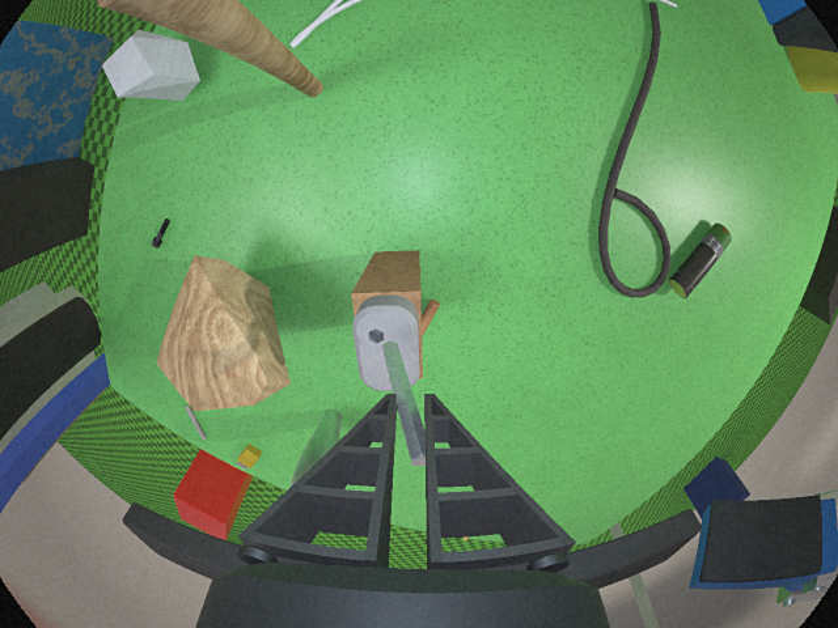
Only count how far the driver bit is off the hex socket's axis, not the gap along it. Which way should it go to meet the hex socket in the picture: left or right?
Left

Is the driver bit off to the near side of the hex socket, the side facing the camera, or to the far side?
near

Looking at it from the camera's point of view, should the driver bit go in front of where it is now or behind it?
behind

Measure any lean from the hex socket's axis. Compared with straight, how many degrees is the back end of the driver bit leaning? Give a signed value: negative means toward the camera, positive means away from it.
+4.6°

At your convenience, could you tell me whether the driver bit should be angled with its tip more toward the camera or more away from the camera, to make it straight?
Away

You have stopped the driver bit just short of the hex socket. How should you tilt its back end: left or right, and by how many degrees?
Left, 15.0°

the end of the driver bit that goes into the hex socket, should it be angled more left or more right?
right
